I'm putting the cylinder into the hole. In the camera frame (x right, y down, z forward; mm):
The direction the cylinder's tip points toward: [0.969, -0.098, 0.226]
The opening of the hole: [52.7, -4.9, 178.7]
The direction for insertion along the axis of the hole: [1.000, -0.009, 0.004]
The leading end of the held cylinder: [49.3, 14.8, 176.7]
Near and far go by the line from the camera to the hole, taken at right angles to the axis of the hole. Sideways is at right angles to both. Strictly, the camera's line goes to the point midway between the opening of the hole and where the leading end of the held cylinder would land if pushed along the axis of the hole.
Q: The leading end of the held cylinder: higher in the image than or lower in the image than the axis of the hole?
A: lower

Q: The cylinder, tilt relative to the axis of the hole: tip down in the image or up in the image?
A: up

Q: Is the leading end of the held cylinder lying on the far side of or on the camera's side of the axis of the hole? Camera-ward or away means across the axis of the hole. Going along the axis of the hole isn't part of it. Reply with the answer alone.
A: camera's side

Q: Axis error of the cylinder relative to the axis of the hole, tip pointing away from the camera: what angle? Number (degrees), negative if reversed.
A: 12.7
